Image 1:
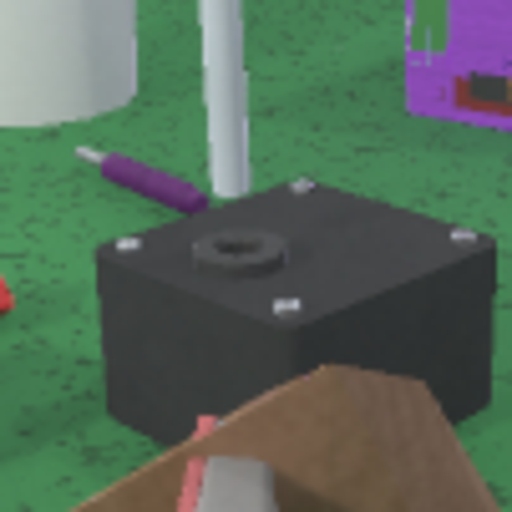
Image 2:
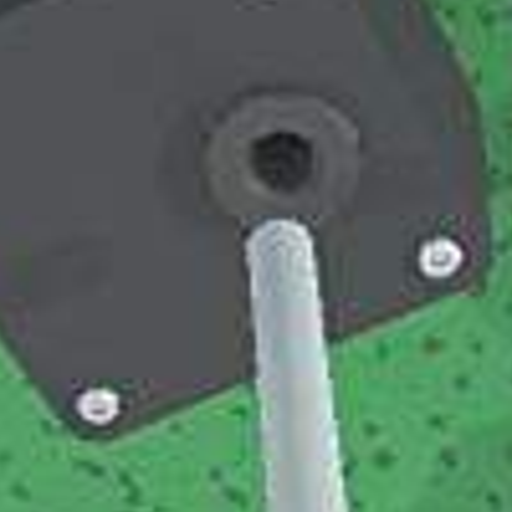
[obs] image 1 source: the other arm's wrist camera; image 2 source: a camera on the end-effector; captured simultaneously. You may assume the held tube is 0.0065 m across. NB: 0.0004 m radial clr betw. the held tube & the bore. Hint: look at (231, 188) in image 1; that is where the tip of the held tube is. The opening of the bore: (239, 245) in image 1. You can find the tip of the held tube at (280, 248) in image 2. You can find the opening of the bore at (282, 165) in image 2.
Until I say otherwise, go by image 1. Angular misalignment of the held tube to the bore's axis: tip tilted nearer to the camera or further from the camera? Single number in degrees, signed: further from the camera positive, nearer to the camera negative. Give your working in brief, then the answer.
If it were straight, the held tube would be seen about 71° from end-on
It's seen about 63° from end-on
Its back end leans 71 - 63 = 8° nearer to the camera, so its tip points further from the camera
Final answer: 8
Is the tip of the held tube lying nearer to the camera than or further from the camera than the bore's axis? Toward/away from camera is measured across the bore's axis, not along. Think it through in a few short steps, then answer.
Image 1: tip at (231, 188), bore at (239, 245)
Image 2: tip at (280, 248), bore at (282, 165)
Let g be the gap along the axis, d the offset away from image 1's camera, and s the offset to the right in image 1
s ≈ -1.0 mm
In image 1 it looks 9.6 mm out along the axis: 0.94 g + 0.35 d = 9.6
In image 2 it looks 8.3 mm out along the axis: 0.51 g + 0.84 d - 0.18 s = 8.3
Solving: g = 8.5 mm, d = 4.5 mm
Final answer: Further
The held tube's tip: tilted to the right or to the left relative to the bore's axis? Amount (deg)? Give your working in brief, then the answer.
Tip at (231, 188)
20 mm back along its center line: (224, 79)
If it were straight, that would be at (227, 73)
The difference has a component of 3.0 px to the left
At about 6.16 px/mm, that's 3.0 / 6.16 = 0.5 mm
Its back end leans asin(0.5 / 20) = 1° that way, so its tip points to the right
Final answer: Right, 1 deg
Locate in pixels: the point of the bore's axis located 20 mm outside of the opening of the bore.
(235, 130)
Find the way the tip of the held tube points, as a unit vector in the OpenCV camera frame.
[0.01, 0.81, 0.59]
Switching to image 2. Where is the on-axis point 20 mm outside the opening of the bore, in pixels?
(279, 272)
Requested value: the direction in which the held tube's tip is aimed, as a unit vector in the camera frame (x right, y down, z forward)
[-0.07, -0.54, 0.84]
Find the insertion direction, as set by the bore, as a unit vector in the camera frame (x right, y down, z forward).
[-0.01, -0.65, 0.76]
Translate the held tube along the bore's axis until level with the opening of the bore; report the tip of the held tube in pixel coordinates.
(281, 204)
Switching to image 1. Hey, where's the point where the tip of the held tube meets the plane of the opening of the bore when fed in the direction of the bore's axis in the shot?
(233, 236)
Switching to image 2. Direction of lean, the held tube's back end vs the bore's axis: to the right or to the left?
Right
